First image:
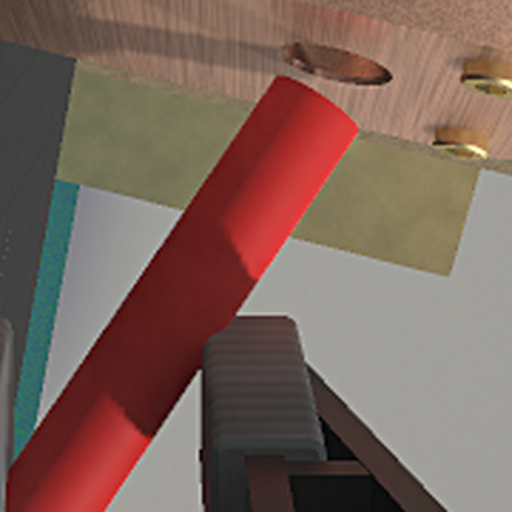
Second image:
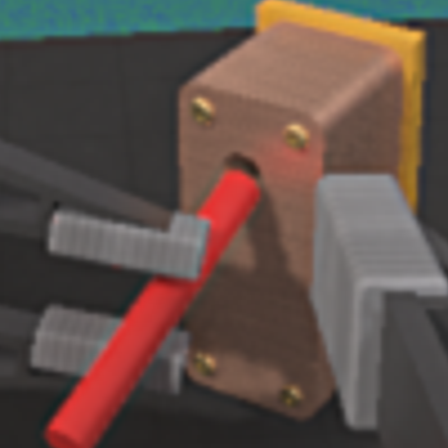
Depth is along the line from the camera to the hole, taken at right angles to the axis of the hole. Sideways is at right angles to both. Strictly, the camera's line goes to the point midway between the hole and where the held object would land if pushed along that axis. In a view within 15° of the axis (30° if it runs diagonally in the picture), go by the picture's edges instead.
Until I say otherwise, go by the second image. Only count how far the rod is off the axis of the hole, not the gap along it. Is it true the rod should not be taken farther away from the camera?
No

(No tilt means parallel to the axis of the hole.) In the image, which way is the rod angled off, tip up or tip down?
Tip up

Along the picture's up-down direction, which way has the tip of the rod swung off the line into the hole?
Upward

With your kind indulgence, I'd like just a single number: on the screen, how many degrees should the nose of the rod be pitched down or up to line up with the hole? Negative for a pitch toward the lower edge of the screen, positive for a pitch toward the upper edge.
-14°

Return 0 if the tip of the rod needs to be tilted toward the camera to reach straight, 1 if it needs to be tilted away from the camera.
1

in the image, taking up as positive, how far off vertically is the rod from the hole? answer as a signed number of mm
-1.8 mm

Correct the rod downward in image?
No
